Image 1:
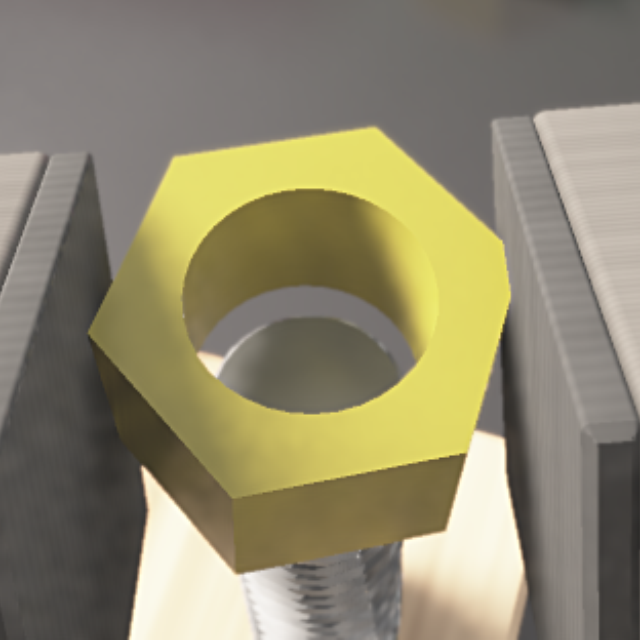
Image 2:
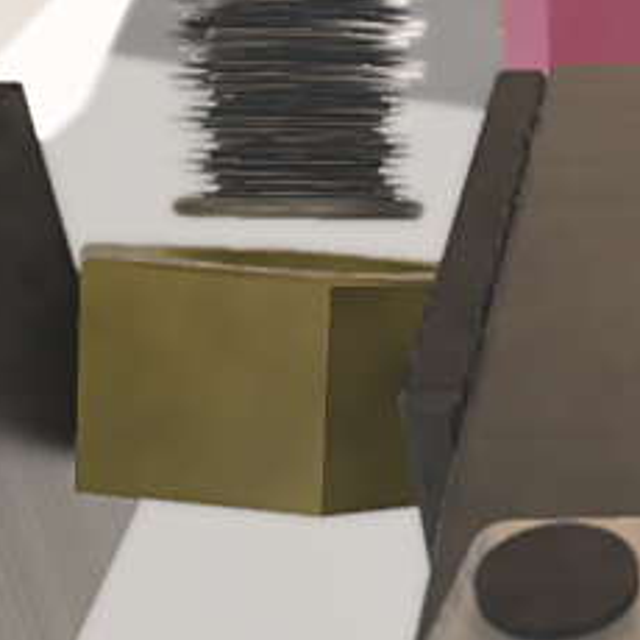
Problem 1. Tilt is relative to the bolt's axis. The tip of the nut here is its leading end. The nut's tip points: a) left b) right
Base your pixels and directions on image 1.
a

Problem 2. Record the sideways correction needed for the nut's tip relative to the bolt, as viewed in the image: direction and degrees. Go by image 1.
Right, 3.5°
